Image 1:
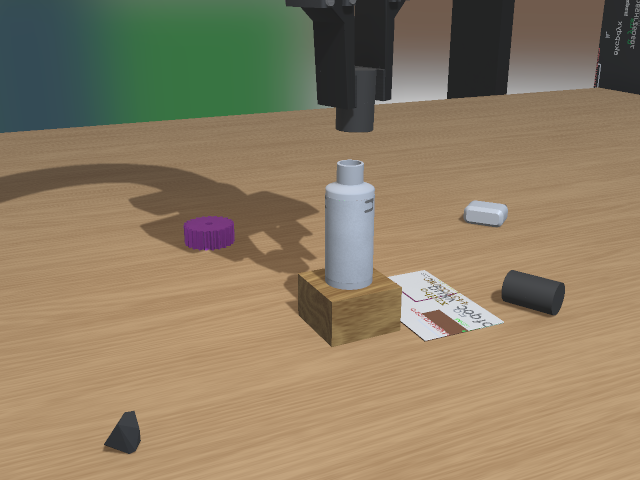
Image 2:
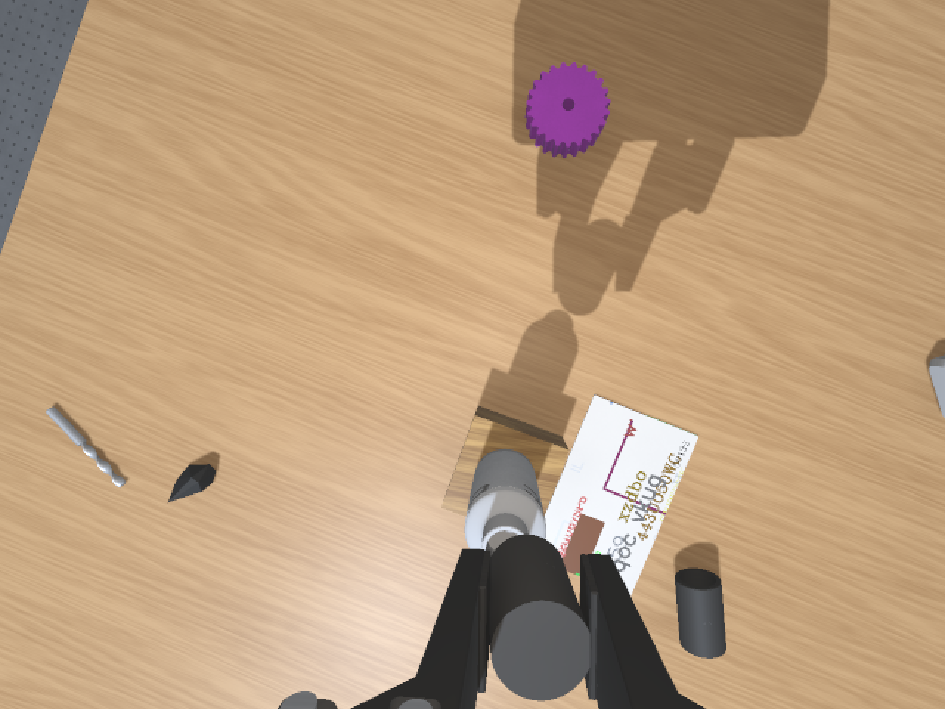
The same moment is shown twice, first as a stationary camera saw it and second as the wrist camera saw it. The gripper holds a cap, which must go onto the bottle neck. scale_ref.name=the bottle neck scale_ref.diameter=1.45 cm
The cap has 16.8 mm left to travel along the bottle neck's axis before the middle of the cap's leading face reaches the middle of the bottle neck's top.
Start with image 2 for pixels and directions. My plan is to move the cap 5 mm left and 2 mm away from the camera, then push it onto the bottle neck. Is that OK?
Not yet. Swing the cap's back end 3° left, pivoting on its leading end. Then make that move, and push it straight on.
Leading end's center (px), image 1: (354, 129)
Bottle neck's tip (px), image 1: (350, 162)
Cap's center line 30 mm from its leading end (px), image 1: (356, 72)
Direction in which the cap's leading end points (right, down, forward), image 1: [-0.03, 0.95, 0.30]
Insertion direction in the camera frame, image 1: [0.00, 0.94, 0.34]
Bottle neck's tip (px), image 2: (505, 550)
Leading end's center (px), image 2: (525, 571)
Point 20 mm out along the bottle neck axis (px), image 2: (506, 585)
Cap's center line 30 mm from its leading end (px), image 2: (540, 645)
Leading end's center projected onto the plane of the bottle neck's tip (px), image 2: (523, 543)
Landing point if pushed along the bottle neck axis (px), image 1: (353, 160)
